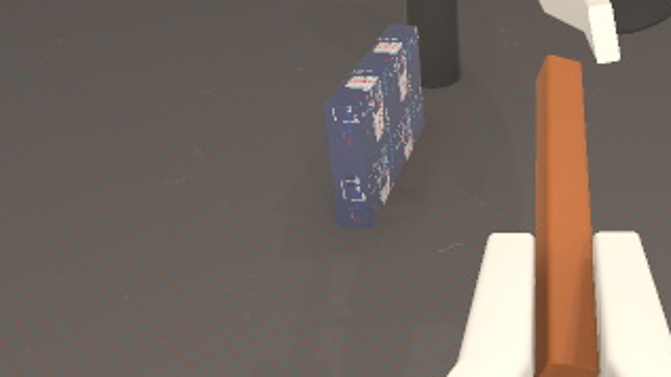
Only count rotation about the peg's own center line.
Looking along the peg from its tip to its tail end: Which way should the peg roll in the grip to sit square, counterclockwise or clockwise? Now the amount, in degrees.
clockwise, 18.8 deg

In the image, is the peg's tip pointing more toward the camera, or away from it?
away

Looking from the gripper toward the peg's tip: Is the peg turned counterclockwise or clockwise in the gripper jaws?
clockwise

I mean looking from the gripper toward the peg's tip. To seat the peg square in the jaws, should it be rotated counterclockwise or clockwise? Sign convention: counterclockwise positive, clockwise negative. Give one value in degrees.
+18.8
